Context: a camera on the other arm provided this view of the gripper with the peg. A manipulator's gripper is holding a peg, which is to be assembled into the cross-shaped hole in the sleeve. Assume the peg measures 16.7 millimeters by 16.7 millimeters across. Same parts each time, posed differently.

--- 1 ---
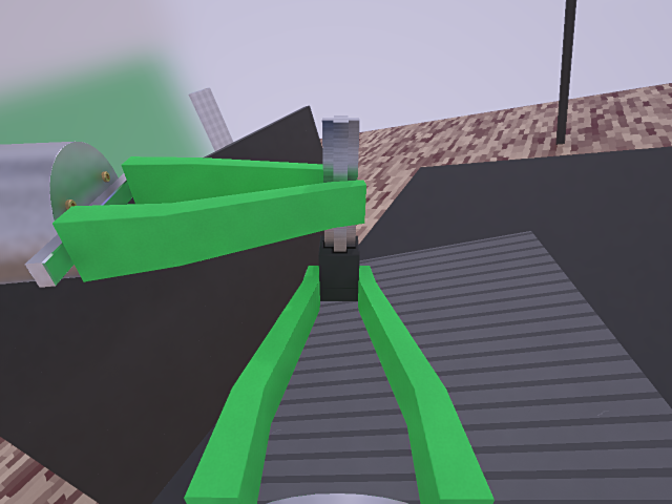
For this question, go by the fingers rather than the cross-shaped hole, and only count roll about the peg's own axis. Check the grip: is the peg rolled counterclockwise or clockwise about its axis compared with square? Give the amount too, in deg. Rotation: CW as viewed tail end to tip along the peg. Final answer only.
10 deg clockwise
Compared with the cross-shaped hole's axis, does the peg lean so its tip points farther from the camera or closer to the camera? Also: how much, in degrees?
0 deg
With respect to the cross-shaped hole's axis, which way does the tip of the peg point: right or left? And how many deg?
0 deg
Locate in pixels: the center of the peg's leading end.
[340, 243]
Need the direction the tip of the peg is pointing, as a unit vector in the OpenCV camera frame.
[0.00, 0.84, 0.54]

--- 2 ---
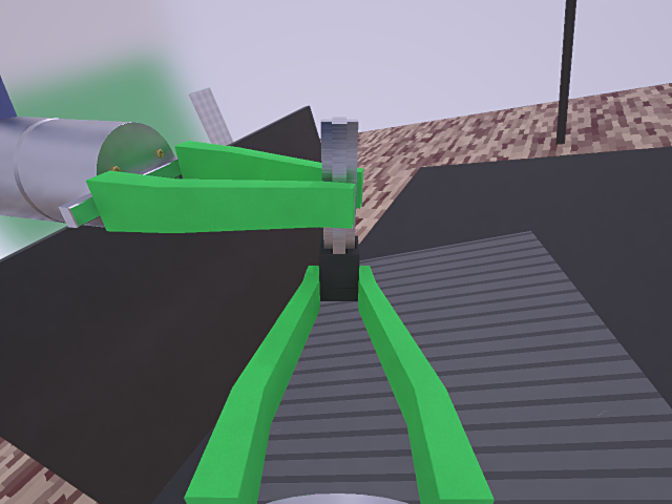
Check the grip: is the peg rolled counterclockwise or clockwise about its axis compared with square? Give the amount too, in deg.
13 deg counterclockwise
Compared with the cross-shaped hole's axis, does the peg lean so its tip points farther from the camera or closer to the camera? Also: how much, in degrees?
0 deg
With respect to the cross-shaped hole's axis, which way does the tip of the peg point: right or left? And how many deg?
0 deg
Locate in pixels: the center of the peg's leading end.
[339, 245]
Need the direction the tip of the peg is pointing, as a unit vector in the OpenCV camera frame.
[0.00, 0.85, 0.53]

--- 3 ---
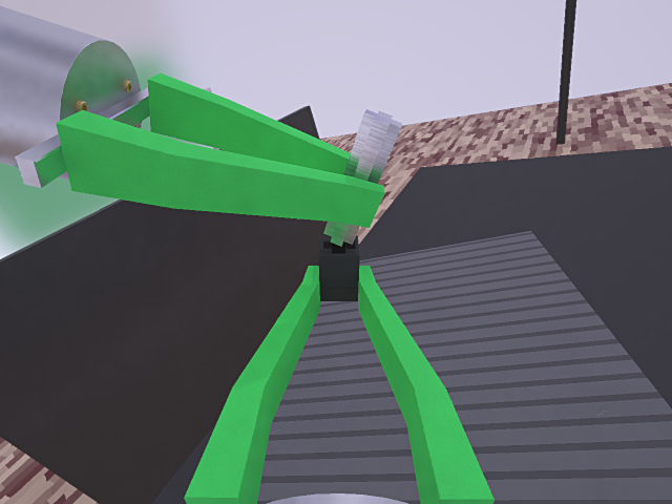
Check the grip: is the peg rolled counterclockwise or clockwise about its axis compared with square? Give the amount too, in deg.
12 deg clockwise
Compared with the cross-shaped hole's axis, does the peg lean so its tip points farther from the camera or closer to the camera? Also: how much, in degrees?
8 deg farther
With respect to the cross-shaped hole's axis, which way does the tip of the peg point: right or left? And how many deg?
17 deg left
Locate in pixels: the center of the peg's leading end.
[339, 235]
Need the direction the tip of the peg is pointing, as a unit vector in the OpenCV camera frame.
[-0.29, 0.73, 0.62]

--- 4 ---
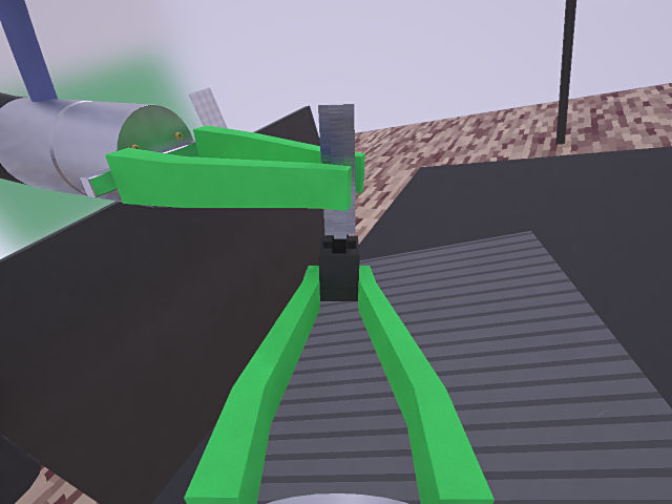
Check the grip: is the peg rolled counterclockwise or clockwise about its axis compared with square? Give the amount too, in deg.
19 deg counterclockwise
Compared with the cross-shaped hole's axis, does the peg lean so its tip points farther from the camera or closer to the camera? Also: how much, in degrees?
5 deg closer
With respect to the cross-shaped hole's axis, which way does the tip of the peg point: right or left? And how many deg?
2 deg right
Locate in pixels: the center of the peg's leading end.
[340, 232]
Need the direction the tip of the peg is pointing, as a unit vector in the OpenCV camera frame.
[0.03, 0.89, 0.46]

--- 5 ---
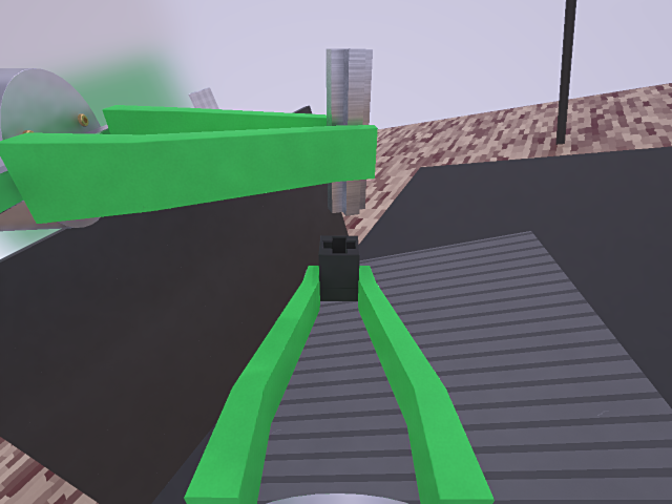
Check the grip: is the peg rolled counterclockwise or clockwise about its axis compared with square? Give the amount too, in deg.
13 deg counterclockwise
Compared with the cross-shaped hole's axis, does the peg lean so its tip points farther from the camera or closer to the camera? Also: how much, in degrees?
1 deg closer
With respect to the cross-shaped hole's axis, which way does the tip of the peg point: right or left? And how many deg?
0 deg
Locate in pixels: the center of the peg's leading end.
[346, 208]
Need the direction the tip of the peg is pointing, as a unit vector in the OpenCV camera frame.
[0.00, 0.86, 0.51]

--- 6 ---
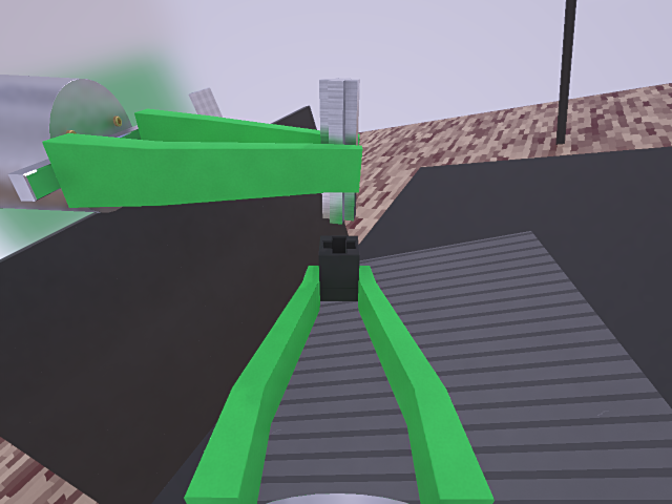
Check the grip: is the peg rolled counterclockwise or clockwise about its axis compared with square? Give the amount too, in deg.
12 deg clockwise
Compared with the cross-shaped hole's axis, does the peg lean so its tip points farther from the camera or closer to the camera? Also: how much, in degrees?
0 deg
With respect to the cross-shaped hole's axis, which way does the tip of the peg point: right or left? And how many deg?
0 deg
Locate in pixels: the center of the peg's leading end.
[339, 216]
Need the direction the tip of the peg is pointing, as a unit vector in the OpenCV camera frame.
[0.00, 0.85, 0.53]

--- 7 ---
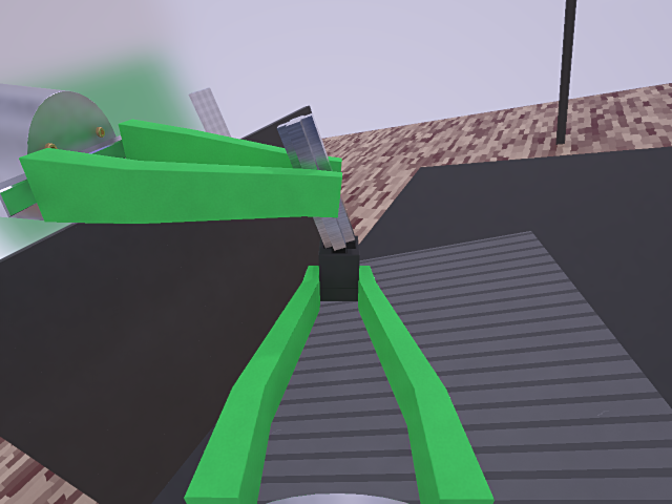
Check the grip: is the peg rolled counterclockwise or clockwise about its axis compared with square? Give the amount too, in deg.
0 deg
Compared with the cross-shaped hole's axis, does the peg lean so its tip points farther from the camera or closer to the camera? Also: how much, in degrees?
1 deg closer
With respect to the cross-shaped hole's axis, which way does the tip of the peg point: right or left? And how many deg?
18 deg right
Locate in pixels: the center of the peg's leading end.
[340, 241]
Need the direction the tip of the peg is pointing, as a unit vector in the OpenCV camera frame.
[0.32, 0.81, 0.49]

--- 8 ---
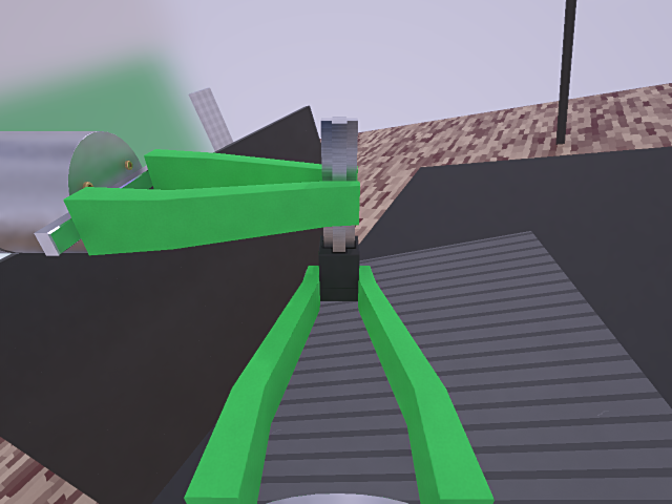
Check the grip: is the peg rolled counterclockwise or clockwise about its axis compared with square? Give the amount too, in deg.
0 deg
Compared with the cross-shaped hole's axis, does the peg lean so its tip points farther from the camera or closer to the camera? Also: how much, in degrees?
0 deg
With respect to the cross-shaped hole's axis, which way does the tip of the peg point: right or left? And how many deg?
0 deg
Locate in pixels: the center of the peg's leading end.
[339, 244]
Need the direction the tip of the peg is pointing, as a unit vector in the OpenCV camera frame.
[0.00, 0.85, 0.53]
